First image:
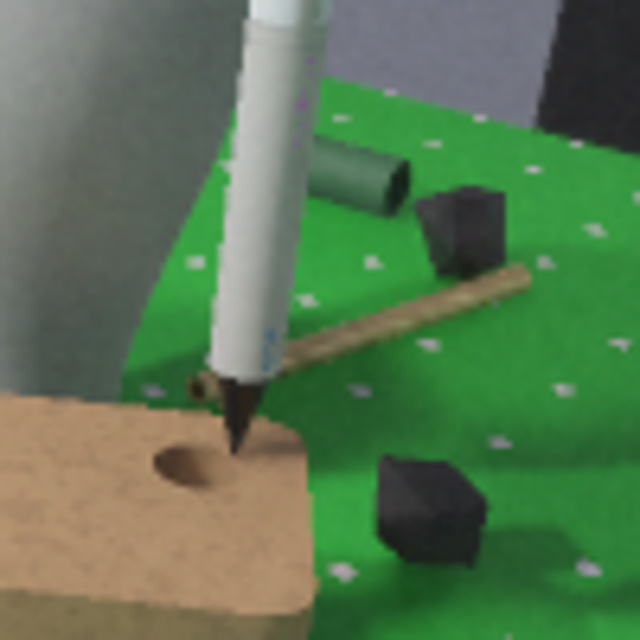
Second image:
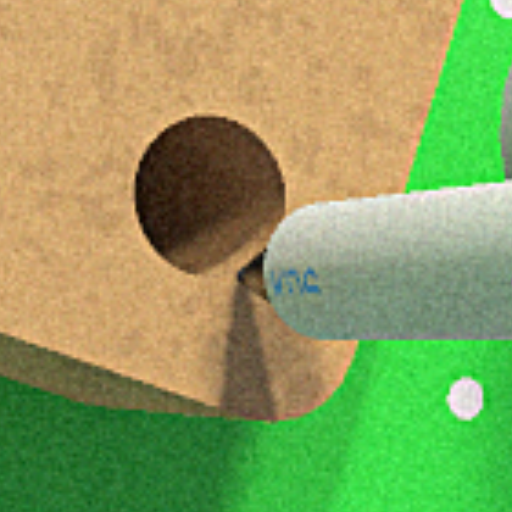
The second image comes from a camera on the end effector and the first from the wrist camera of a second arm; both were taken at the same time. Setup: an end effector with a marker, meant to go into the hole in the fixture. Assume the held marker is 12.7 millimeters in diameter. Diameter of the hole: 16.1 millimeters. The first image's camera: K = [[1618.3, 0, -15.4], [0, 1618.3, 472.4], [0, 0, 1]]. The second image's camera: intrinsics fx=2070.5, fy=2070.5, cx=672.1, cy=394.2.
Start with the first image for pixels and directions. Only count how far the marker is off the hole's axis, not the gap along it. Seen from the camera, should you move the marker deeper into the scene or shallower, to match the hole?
Shallower
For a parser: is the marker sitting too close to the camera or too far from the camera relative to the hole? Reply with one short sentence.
It is too far from the camera.
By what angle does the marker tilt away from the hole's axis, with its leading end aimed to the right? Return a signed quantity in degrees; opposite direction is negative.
0.5
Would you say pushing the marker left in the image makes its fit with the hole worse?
No
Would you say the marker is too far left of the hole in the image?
No
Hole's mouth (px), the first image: (197, 466)
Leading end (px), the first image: (233, 453)
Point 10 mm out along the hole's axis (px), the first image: (203, 417)
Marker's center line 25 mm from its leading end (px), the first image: (249, 329)
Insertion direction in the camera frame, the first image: [-0.04, 0.86, 0.52]
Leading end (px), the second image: (241, 276)
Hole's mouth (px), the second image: (211, 196)
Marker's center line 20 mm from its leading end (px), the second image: (335, 271)
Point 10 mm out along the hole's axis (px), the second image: (255, 191)
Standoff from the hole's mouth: 0.2 mm
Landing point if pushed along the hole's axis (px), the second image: (241, 276)
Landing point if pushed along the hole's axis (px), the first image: (233, 454)
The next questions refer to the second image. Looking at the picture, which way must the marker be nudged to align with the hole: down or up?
Up
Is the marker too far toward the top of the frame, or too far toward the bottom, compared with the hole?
Too far toward the bottom
